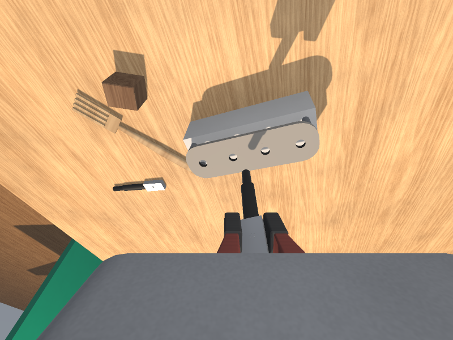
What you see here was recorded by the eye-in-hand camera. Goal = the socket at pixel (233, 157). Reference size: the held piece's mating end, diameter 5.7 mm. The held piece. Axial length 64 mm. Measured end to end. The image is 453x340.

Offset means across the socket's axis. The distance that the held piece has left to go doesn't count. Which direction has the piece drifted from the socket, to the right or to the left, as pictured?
It has drifted to the right.
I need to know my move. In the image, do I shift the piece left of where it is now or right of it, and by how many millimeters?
Left of it, 10.2 mm
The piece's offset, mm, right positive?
10.2 mm
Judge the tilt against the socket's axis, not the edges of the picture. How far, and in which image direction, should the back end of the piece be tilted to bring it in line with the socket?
6.7° to the left
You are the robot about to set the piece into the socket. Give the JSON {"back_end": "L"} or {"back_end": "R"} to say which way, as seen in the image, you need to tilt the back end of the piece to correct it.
{"back_end": "L"}
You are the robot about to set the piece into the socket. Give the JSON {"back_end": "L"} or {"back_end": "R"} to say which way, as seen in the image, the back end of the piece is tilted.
{"back_end": "R"}
